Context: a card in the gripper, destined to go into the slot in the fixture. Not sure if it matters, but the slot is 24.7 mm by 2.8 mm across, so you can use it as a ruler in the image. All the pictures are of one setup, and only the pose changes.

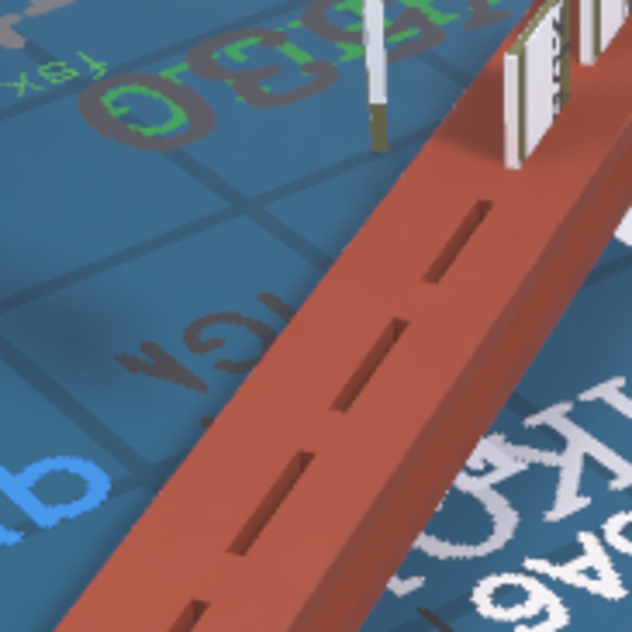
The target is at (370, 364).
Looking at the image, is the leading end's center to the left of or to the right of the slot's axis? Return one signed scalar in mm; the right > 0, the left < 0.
2.3
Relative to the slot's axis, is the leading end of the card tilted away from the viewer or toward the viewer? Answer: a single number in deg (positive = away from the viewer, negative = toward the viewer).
0
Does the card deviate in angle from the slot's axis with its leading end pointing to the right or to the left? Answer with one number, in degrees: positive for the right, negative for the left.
0
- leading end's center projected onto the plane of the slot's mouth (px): (386, 366)
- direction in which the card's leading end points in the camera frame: [0.06, 0.73, 0.69]
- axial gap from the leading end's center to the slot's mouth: 41.6 mm

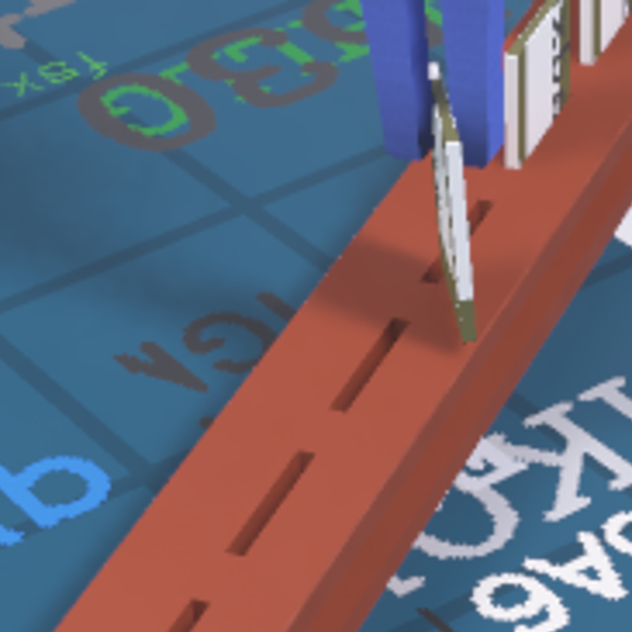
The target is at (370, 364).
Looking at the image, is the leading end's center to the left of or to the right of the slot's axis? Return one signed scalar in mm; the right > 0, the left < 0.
13.2
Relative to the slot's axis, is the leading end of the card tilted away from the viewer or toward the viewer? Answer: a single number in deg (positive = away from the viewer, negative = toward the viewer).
-2
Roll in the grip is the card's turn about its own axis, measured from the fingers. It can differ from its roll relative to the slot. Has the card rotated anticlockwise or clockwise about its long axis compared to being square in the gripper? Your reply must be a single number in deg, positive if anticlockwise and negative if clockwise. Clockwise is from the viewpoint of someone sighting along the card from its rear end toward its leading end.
30
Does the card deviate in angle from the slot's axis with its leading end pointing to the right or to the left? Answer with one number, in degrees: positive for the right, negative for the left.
3
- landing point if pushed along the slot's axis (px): (458, 314)
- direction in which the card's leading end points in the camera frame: [0.11, 0.74, 0.66]
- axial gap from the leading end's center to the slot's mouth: 2.5 mm

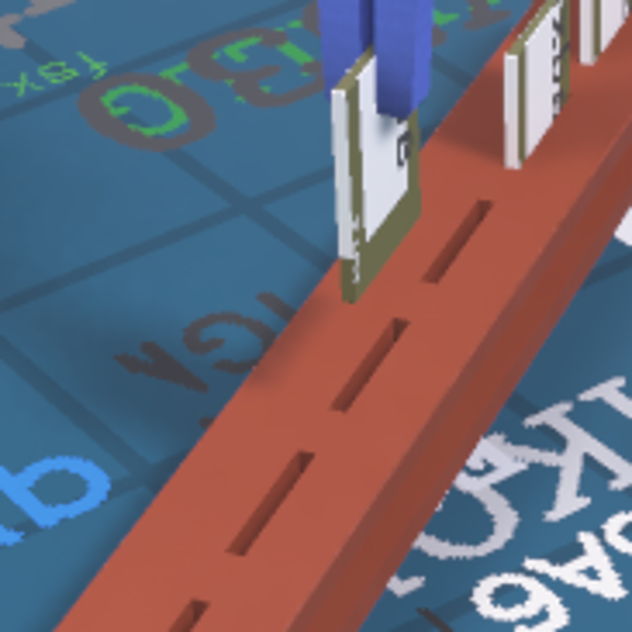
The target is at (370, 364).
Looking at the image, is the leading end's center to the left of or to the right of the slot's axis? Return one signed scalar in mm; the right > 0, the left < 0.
2.3
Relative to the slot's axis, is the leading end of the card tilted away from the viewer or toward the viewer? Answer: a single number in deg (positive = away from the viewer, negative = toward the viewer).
0
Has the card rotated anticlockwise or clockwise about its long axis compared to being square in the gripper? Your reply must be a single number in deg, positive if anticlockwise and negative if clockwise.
0
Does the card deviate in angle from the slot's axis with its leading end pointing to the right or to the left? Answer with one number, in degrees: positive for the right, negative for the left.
0
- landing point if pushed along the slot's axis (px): (386, 377)
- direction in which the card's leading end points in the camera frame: [0.06, 0.73, 0.69]
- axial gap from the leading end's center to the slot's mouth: 19.9 mm

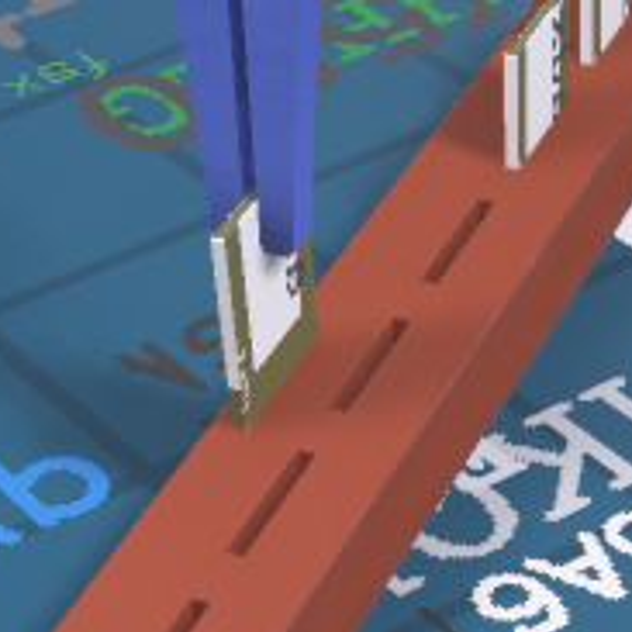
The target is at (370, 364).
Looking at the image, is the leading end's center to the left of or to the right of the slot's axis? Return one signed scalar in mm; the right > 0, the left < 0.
-13.7
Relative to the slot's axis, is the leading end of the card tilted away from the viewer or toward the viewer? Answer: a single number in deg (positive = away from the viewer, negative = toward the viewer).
2
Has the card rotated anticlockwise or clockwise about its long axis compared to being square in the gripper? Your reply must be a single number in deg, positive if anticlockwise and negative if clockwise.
0
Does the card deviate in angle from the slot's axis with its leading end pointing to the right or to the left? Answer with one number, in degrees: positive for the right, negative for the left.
1
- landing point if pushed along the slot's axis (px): (276, 385)
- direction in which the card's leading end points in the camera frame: [0.08, 0.70, 0.71]
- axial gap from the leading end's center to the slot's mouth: 0.7 mm

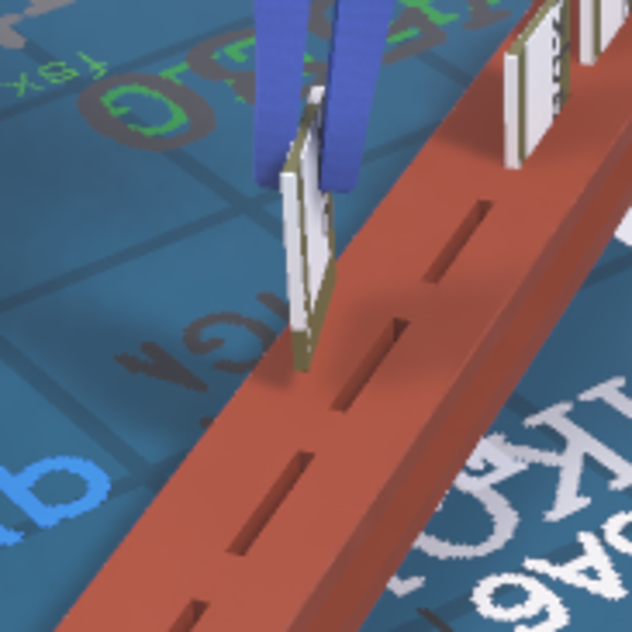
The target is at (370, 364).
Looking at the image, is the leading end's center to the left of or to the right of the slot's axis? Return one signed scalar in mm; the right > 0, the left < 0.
-7.6
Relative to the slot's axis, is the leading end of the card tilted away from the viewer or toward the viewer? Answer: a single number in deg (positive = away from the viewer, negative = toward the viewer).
0
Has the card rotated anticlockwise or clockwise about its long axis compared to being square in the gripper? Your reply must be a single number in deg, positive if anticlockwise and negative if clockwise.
-13
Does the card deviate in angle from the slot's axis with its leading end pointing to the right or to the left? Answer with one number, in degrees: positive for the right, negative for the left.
0
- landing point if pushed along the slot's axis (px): (317, 349)
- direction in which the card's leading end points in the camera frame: [0.06, 0.73, 0.69]
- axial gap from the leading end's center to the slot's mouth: 4.1 mm

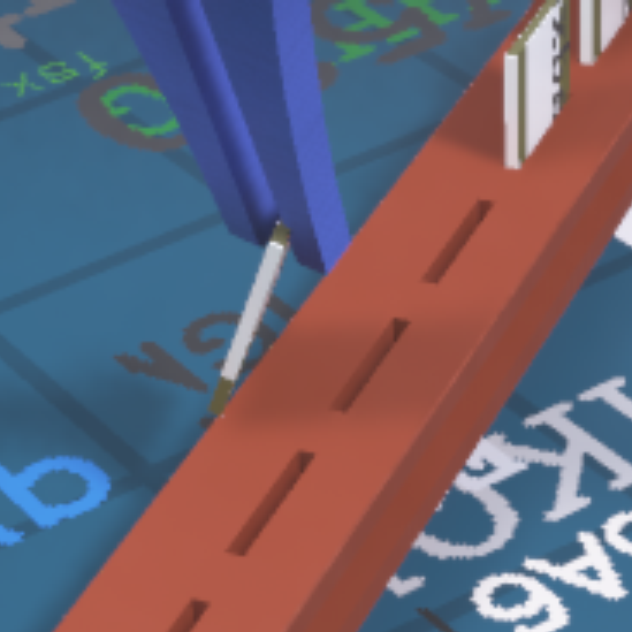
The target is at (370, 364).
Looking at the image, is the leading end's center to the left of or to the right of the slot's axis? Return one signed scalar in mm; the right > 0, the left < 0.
-19.4
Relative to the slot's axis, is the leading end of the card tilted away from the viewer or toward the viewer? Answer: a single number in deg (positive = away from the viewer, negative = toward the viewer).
9
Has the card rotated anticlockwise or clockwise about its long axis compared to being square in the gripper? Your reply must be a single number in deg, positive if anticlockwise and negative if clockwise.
23
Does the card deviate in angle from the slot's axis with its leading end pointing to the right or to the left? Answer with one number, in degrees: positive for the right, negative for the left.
-19
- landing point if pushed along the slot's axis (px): (237, 381)
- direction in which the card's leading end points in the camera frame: [-0.28, 0.59, 0.75]
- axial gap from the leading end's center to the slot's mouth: 3.2 mm

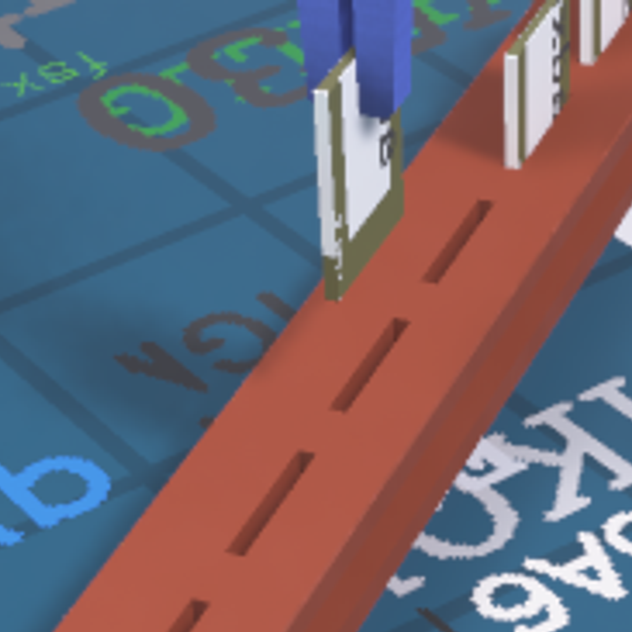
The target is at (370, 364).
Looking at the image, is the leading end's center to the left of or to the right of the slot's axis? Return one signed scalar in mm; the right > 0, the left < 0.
0.0
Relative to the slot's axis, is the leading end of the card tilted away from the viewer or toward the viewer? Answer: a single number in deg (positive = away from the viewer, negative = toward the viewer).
0
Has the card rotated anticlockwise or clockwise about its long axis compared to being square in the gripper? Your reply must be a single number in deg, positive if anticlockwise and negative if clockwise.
0
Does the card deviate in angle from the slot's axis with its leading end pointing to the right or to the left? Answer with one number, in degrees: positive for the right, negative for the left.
0
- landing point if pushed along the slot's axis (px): (370, 364)
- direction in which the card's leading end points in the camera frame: [0.06, 0.73, 0.69]
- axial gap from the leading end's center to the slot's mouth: 18.0 mm

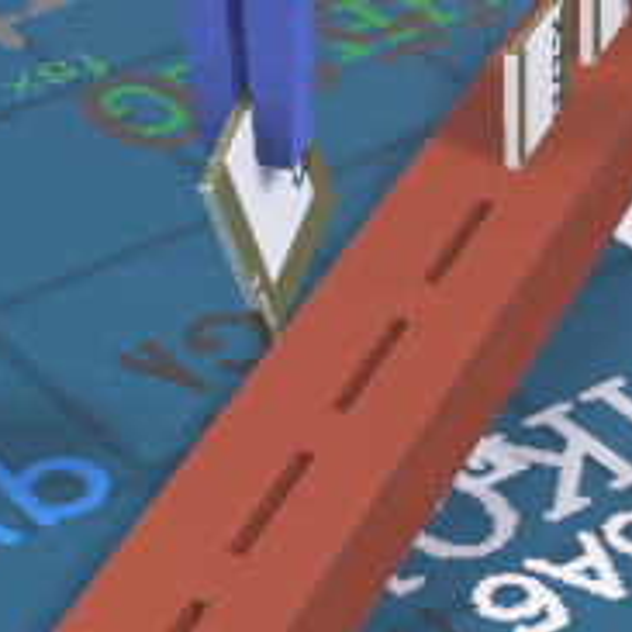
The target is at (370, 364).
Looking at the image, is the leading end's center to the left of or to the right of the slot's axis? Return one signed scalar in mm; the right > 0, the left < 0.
-9.1
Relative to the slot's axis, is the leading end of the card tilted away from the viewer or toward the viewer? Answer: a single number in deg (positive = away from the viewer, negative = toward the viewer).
19
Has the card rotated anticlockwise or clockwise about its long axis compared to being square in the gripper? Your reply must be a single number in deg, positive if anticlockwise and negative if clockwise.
0
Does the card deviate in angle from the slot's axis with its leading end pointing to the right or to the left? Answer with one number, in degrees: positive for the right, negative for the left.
11
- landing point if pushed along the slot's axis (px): (310, 442)
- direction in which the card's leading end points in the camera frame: [0.23, 0.44, 0.87]
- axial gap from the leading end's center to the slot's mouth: 28.1 mm
